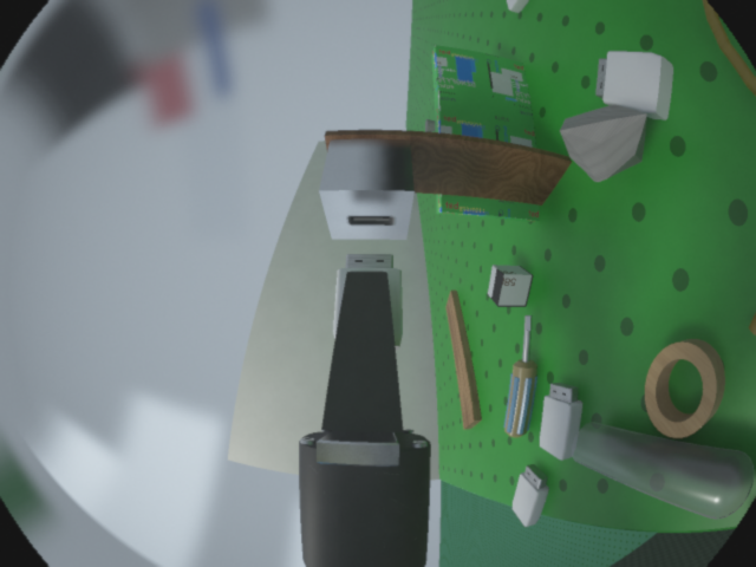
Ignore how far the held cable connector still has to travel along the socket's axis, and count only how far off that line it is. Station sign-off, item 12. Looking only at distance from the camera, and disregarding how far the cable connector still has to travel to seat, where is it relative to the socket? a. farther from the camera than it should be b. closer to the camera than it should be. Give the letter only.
a
